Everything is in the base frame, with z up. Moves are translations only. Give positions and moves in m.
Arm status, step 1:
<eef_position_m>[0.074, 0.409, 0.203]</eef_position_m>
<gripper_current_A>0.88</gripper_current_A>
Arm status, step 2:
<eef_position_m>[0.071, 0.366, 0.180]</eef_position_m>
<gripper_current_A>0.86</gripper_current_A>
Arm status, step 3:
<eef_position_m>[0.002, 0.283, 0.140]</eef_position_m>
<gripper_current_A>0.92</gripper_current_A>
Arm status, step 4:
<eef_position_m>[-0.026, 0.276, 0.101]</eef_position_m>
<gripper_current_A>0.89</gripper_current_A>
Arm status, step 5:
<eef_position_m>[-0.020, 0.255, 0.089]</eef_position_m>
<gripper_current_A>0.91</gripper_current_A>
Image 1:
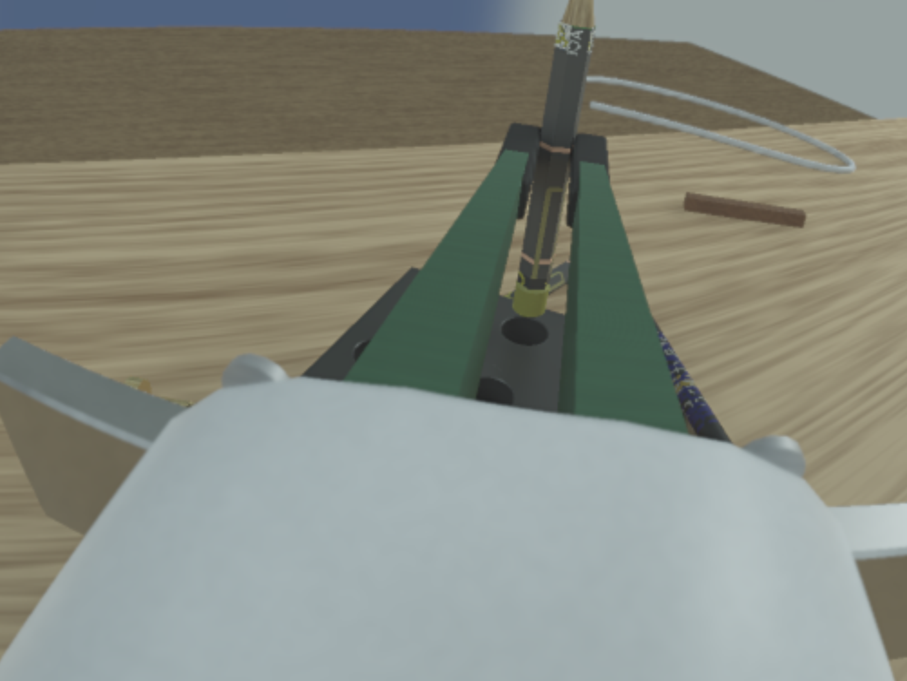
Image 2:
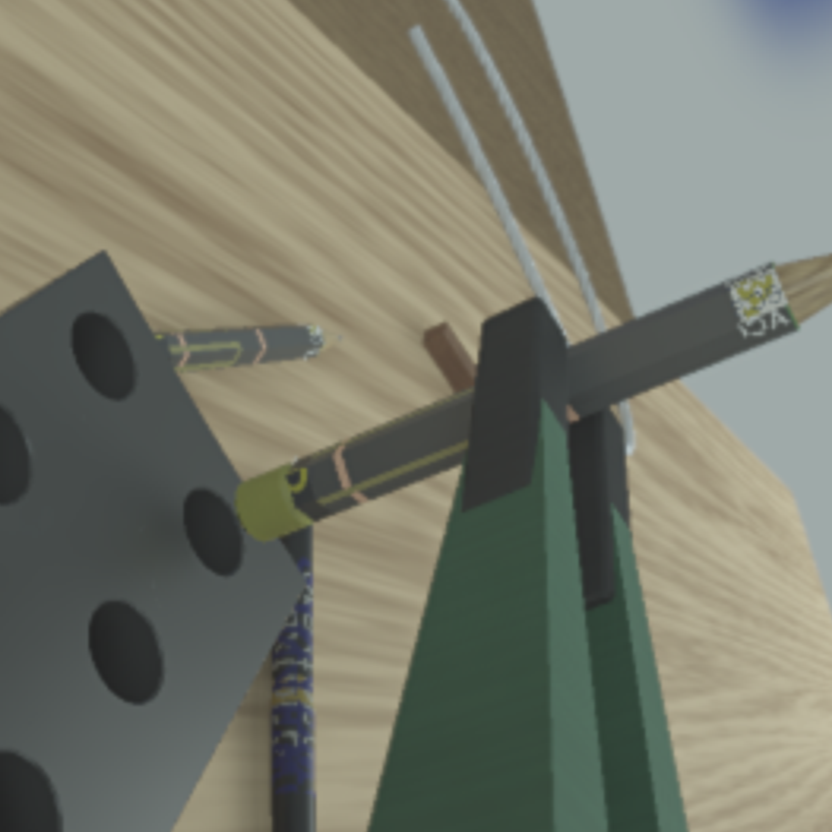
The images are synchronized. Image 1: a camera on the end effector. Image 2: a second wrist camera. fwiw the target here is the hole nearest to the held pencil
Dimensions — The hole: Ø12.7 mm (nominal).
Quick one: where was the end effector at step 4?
[-0.026, 0.276, 0.101]
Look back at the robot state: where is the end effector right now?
[-0.020, 0.255, 0.089]
